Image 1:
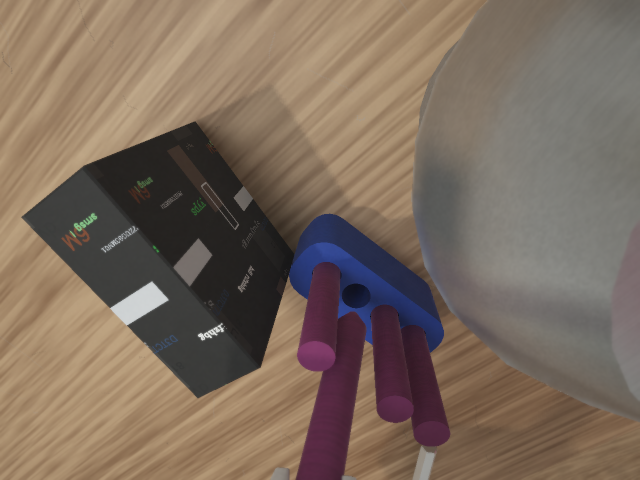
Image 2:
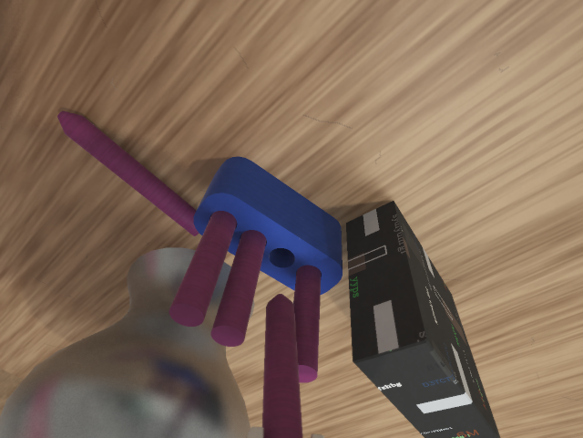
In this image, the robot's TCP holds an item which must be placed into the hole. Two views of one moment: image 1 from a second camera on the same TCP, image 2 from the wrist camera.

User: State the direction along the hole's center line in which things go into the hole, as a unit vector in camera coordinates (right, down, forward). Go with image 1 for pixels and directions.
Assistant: [0.09, -0.42, 0.90]

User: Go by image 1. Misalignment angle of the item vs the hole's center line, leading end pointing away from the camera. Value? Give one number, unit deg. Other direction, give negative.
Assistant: -7

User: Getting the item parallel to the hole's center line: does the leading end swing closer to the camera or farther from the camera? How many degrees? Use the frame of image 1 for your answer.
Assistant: Farther, 7°

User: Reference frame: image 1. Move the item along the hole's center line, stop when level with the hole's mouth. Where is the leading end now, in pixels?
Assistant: (353, 287)

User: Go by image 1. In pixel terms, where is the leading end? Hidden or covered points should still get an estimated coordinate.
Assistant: (353, 315)

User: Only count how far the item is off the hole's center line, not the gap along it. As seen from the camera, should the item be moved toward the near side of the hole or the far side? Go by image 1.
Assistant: far

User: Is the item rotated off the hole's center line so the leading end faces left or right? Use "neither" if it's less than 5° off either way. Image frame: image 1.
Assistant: Right

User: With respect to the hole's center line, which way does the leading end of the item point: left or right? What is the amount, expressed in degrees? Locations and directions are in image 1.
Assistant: Right, 8°

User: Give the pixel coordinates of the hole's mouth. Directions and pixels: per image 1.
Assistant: (356, 296)

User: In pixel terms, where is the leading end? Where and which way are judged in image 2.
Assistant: (280, 297)

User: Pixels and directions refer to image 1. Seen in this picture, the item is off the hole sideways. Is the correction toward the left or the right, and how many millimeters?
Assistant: Toward the right, 1.1 mm

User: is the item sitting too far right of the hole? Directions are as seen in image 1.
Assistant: no

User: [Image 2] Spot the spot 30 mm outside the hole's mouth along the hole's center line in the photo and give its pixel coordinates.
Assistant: (272, 314)

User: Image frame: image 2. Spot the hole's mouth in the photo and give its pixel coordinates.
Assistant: (281, 258)

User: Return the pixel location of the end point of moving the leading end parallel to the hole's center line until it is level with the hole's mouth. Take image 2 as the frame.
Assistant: (284, 264)

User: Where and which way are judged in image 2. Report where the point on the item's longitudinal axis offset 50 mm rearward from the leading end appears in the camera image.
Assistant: (282, 418)

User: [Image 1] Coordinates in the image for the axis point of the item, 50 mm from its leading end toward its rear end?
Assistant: (325, 452)
